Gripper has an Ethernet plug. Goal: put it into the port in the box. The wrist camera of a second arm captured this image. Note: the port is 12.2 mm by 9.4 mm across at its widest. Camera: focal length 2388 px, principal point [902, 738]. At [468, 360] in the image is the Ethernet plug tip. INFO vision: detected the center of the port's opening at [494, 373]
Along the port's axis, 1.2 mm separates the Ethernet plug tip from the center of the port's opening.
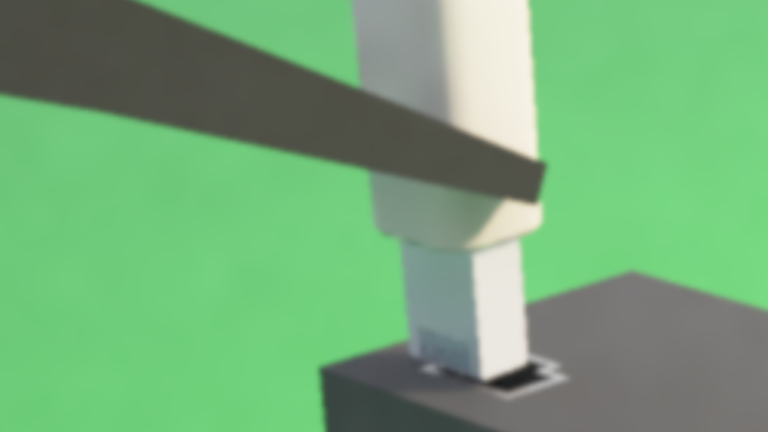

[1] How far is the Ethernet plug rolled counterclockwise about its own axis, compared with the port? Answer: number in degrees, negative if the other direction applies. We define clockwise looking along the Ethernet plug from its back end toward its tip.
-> 1
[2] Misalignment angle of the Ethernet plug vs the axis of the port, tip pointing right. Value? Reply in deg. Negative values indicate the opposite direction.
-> 1
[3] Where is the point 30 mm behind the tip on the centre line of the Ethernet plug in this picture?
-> [446, 87]
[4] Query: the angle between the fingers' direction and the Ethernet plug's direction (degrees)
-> 66°
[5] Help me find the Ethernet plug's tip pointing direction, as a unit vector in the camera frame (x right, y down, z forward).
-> [-0.01, 0.87, 0.50]
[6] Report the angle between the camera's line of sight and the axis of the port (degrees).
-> 71°
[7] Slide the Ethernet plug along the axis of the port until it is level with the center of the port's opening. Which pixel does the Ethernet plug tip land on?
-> [469, 371]
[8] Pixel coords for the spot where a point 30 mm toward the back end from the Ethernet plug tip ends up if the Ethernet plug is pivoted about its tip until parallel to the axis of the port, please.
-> [451, 85]
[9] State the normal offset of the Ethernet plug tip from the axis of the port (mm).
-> 2.9 mm
